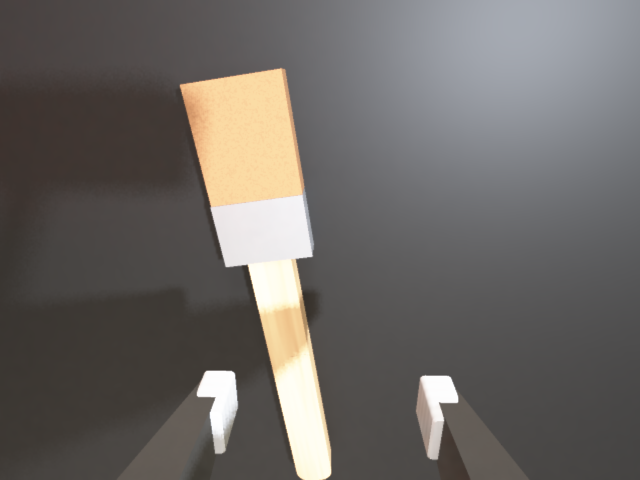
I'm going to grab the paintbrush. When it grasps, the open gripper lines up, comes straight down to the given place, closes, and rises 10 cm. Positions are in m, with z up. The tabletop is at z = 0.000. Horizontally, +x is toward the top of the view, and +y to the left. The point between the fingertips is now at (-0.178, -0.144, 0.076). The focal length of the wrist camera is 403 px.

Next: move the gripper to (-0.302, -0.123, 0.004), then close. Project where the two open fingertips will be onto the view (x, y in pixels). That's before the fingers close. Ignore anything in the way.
(245, 472) and (333, 474)

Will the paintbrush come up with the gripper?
No.

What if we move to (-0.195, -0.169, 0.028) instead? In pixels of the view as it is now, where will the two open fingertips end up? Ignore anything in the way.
(329, 338) and (453, 341)

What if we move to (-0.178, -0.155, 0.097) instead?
(264, 457) and (484, 463)

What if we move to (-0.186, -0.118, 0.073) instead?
(154, 402) and (323, 406)

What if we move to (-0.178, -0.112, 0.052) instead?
(157, 335) and (306, 338)
